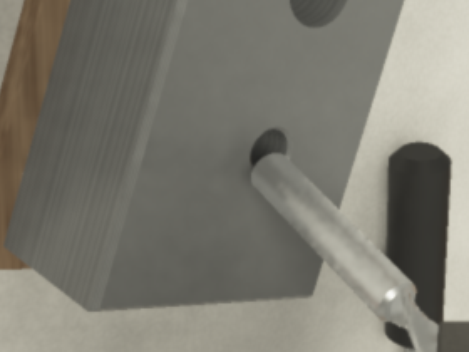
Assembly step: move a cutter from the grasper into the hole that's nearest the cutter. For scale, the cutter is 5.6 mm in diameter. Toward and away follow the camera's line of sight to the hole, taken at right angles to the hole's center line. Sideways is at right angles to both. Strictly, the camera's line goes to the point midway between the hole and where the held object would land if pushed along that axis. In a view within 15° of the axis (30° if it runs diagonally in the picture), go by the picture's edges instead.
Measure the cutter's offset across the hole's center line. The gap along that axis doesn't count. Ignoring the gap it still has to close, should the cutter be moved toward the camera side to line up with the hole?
No
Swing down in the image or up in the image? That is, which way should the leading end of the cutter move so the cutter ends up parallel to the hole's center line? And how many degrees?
13 degrees down
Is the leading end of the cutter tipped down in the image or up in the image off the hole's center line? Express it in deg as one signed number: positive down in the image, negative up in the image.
-13
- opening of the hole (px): (271, 152)
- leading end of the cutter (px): (267, 168)
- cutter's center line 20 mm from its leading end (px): (353, 256)
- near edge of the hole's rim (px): (256, 144)
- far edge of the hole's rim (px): (286, 160)
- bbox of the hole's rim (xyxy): [252, 130, 289, 174]
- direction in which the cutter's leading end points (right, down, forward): [-0.65, -0.52, 0.56]
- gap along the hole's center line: 2 mm
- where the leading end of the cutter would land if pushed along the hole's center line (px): (256, 162)
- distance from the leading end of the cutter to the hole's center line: 3 mm
